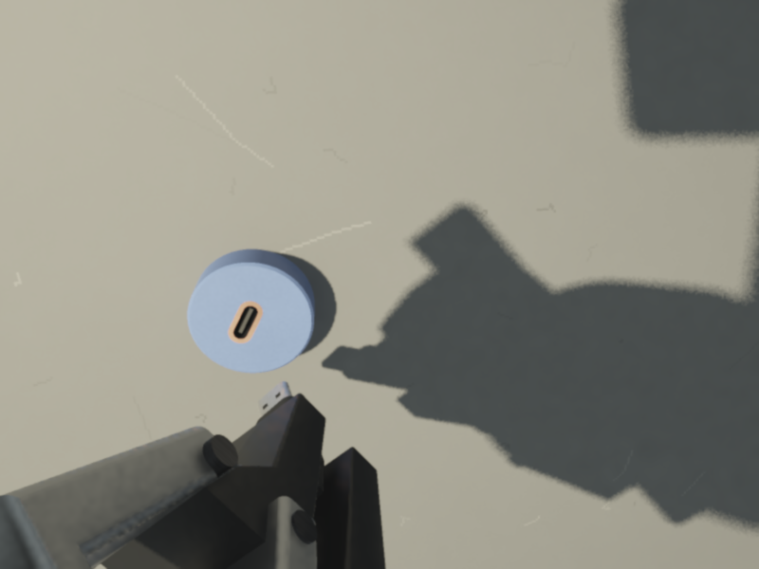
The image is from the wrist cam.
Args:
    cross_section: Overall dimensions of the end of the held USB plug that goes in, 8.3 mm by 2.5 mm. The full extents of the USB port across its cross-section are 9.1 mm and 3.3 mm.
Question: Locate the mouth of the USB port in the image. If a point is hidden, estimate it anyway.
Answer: (245, 322)

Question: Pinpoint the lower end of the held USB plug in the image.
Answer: (272, 394)

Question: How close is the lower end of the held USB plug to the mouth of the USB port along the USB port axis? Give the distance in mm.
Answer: 11.3 mm

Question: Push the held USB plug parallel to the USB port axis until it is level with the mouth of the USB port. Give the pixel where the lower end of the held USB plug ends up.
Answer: (276, 365)

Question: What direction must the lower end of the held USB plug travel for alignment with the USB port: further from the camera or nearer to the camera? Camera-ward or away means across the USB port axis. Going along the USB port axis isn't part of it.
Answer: Nearer

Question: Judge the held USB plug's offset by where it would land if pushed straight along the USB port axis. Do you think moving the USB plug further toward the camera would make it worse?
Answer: No

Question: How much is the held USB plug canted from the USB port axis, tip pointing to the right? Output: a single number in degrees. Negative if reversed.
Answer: -15

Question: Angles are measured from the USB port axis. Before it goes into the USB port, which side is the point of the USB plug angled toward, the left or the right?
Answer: It's angled toward the left.

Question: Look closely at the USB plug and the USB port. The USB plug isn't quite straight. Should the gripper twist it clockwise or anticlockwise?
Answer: anticlockwise

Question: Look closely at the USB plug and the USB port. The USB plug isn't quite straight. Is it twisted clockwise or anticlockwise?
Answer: clockwise

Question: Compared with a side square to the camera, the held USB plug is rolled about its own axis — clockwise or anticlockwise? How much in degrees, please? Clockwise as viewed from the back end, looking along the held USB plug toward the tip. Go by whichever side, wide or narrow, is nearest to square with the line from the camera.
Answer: Anticlockwise, 29°
